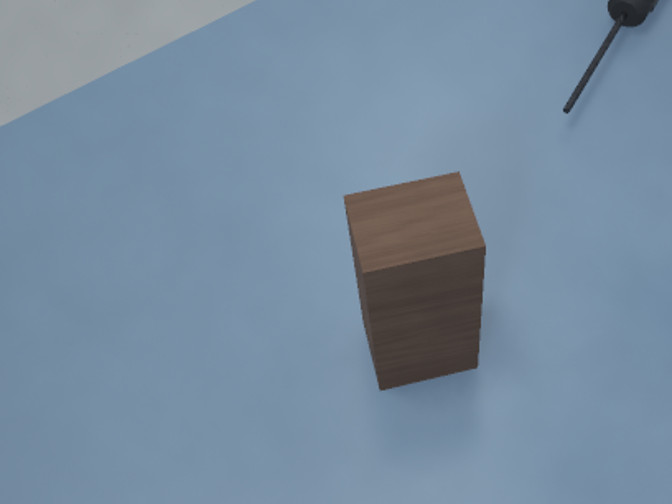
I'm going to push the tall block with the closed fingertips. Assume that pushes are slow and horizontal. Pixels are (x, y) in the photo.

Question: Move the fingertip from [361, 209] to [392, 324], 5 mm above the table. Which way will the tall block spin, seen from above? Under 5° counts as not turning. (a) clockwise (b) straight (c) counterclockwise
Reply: c
